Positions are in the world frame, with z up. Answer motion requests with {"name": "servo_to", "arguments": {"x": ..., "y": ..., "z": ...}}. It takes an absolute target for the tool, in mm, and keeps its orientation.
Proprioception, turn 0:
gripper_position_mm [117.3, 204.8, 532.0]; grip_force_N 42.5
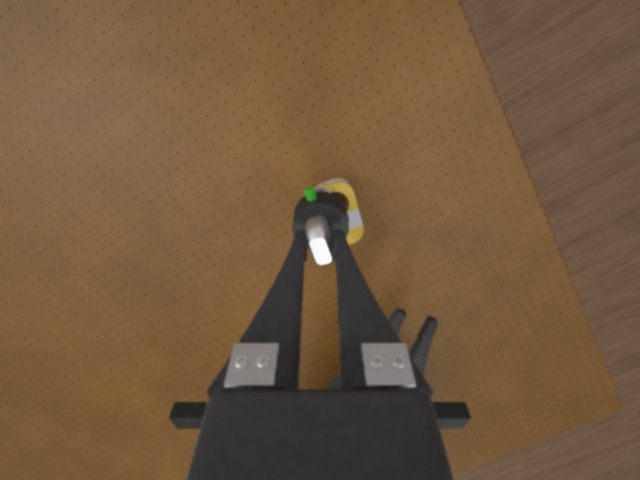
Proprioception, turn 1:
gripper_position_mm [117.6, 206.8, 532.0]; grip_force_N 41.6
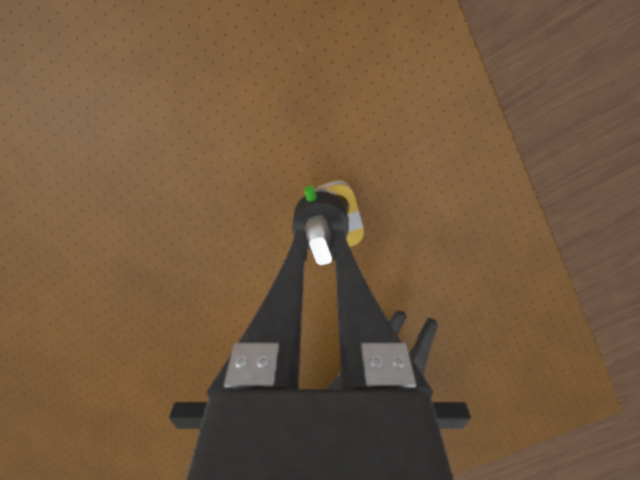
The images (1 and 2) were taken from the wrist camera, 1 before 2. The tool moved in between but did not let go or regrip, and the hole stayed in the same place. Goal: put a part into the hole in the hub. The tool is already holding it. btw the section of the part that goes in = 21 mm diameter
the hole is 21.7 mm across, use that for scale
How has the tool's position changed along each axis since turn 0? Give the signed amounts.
[0.3, 2.0, 0.0]
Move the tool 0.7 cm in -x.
{"name": "servo_to", "arguments": {"x": 110.6, "y": 206.8, "z": 532.0}}
